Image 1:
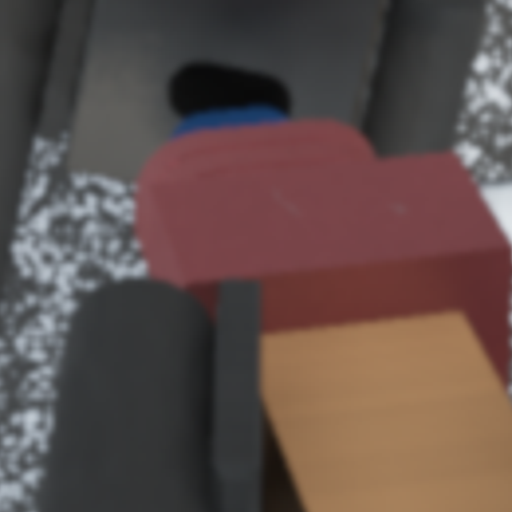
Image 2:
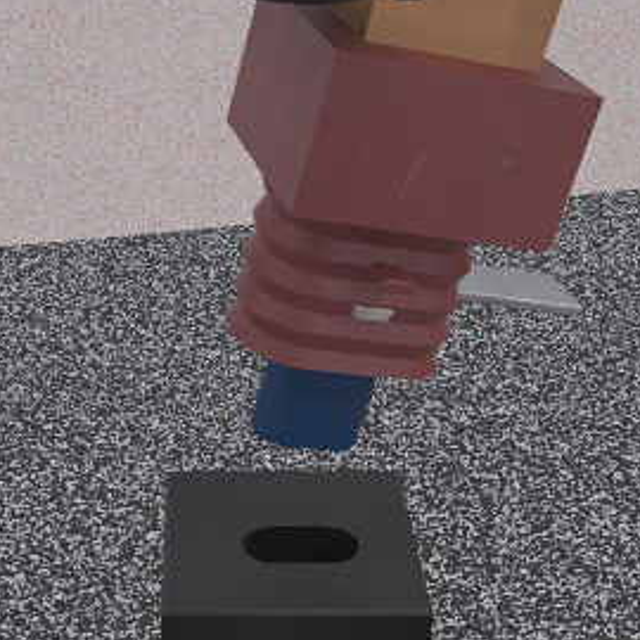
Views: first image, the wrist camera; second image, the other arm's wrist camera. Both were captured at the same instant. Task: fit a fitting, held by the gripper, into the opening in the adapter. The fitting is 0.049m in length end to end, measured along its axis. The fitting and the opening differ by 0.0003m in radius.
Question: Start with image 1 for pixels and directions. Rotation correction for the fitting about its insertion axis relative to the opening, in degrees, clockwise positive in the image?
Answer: +12
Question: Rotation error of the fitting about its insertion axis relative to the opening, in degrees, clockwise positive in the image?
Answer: -12
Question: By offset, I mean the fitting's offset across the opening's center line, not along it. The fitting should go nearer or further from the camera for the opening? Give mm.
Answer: Further, 1.3 mm.
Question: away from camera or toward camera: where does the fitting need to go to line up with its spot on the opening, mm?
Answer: away from camera, 1.3 mm
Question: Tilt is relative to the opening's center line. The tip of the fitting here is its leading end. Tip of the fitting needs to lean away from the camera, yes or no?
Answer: Yes
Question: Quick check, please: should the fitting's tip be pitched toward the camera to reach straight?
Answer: No
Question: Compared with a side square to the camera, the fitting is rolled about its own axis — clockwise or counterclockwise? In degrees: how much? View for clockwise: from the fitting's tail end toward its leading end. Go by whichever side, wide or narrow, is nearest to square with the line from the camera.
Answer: 21° clockwise
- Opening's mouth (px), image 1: (229, 98)
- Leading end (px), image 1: (230, 139)
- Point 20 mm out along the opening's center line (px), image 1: (223, 247)
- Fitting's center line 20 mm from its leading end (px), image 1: (306, 310)
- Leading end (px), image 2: (302, 434)
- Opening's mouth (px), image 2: (300, 544)
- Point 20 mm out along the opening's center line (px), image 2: (310, 294)
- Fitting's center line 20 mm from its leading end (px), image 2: (381, 173)
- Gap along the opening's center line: 8.6 mm
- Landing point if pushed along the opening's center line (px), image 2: (298, 534)
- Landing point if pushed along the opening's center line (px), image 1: (232, 81)
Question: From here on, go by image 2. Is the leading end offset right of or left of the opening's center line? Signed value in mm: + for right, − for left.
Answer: -0.2
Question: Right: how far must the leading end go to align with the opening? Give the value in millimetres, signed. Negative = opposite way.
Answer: +0.2
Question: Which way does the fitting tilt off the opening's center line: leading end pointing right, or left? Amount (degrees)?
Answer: 13° left
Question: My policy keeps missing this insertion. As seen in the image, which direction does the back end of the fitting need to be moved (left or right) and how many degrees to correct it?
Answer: Left, 13 degrees
